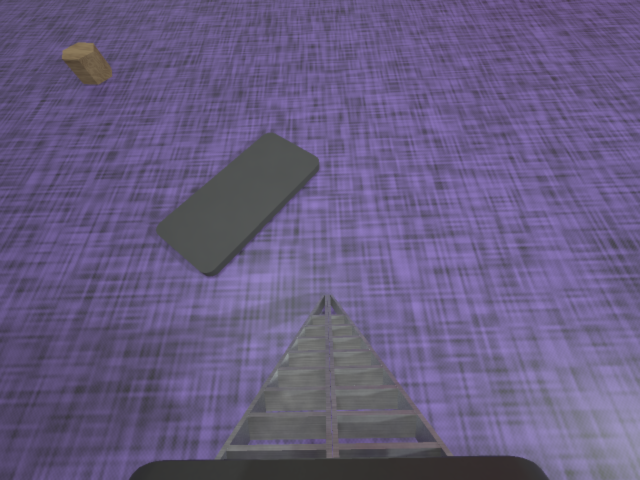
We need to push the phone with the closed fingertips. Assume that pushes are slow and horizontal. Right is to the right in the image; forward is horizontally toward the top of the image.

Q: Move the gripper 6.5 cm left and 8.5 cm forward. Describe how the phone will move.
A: It slides along with almost no turn.

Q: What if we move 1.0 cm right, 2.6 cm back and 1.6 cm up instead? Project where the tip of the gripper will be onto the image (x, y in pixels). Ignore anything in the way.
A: (345, 336)
